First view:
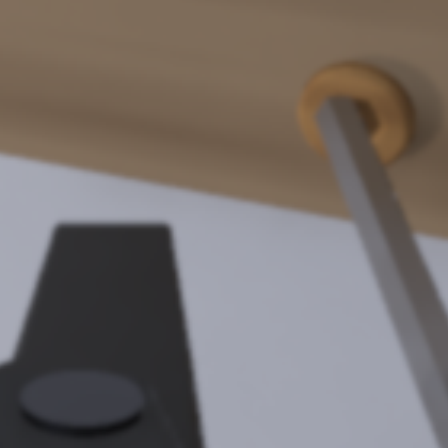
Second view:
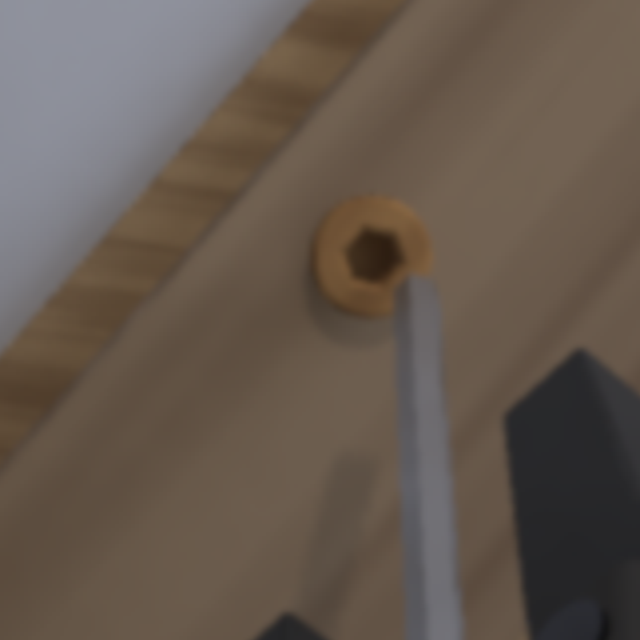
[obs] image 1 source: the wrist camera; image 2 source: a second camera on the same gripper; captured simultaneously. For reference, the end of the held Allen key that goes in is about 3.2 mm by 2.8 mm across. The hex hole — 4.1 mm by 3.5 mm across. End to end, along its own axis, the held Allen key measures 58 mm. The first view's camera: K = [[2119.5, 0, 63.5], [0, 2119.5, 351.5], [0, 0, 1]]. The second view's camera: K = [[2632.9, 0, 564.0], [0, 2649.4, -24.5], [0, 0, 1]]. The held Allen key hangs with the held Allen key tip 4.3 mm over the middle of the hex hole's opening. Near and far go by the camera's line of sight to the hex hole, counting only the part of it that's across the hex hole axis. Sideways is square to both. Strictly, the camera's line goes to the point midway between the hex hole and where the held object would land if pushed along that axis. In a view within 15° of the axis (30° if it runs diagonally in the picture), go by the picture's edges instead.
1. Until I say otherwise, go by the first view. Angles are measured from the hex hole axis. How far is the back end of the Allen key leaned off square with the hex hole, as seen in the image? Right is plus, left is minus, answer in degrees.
16°

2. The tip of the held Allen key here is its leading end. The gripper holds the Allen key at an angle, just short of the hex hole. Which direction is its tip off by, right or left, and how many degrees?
Left, 16 degrees

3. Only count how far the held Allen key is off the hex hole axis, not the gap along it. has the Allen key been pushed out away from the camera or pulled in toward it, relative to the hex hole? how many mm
pulled in toward the camera, 2.9 mm

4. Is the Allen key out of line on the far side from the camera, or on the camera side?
On the camera side, 2.9 mm.

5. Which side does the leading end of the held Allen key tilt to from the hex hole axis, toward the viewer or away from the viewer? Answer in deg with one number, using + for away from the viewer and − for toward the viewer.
22

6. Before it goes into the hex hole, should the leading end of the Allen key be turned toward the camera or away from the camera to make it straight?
toward
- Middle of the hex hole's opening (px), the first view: (353, 122)
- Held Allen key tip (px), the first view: (337, 115)
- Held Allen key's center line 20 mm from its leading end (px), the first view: (382, 224)
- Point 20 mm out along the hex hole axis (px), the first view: (261, 282)
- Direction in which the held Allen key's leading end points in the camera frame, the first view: [-0.02, -0.42, 0.91]
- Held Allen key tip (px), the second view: (416, 292)
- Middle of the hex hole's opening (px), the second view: (372, 257)
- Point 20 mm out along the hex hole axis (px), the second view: (413, 273)
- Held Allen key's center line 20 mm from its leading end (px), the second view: (425, 463)
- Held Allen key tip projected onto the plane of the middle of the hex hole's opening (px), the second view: (407, 288)
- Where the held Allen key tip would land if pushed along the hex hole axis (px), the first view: (355, 83)
